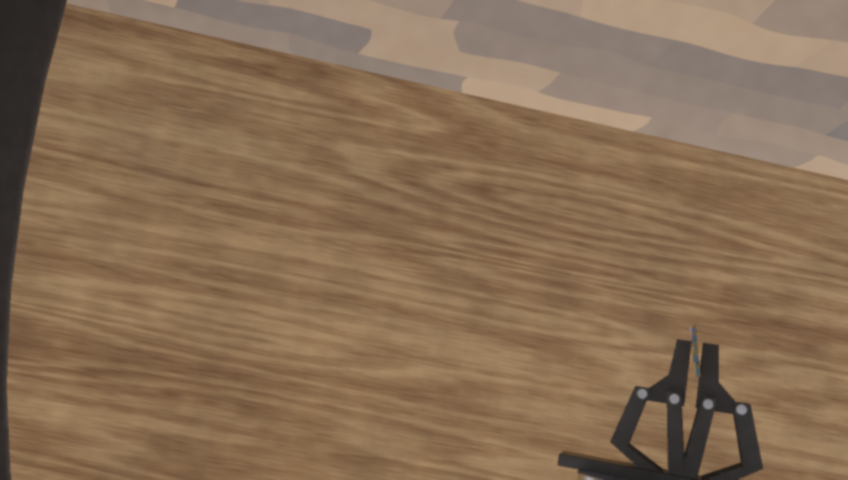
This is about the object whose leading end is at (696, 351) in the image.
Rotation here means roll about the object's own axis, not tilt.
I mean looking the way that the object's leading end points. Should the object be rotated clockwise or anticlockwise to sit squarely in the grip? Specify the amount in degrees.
anticlockwise, 11.4 degrees
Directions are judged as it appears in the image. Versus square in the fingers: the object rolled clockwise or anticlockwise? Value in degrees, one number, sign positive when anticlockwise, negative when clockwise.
+11.4
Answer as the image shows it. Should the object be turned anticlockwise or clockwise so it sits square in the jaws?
clockwise
